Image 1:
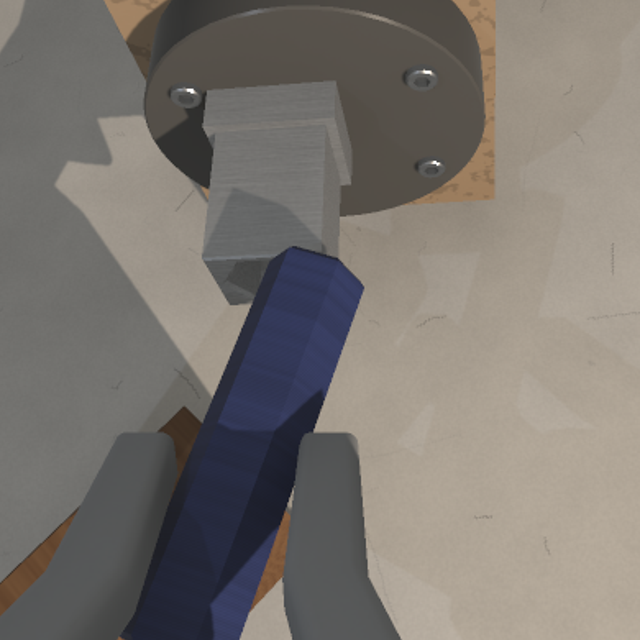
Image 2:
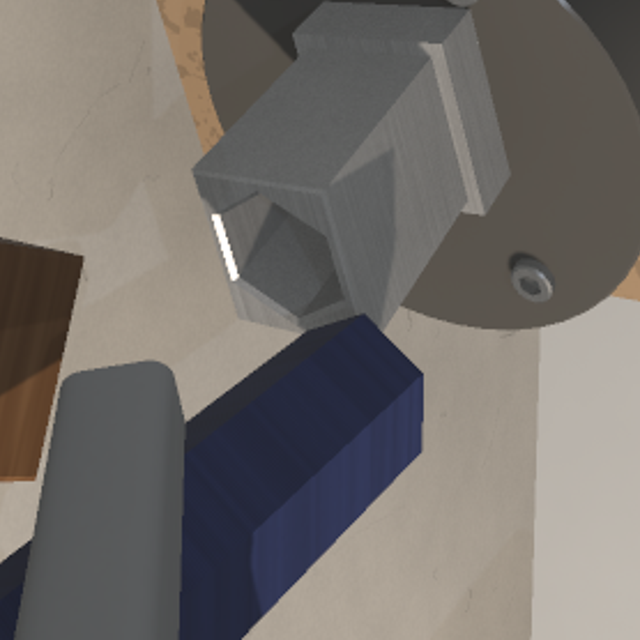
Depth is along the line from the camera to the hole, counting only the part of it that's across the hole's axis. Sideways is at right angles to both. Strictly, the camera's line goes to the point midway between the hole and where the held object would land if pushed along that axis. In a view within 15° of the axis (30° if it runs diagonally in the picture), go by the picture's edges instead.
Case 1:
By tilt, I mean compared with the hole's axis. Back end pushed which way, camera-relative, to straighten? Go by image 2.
Away from the camera.

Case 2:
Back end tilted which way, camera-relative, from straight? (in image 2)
Toward the camera.

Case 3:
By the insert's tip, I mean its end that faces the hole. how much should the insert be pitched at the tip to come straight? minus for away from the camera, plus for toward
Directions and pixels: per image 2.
+14°

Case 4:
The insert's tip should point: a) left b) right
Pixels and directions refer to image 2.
a

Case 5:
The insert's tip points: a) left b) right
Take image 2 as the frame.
b

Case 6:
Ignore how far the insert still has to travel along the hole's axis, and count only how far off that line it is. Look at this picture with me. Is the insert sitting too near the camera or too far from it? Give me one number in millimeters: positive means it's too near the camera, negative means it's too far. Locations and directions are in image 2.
-0.7 mm

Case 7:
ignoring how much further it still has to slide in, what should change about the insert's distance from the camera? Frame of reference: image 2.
make it closer

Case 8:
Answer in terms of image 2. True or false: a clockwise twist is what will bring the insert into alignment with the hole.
False

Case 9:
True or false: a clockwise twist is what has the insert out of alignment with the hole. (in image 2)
True

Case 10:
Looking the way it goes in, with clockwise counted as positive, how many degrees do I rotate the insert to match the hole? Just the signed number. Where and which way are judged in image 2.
-6

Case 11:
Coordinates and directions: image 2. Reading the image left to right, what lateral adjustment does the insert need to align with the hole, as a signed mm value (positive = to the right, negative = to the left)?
-15.9 mm

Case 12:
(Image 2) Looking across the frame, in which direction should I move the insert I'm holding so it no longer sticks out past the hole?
To the left.

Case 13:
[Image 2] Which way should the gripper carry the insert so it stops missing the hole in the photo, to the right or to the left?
It should carry it to the left.
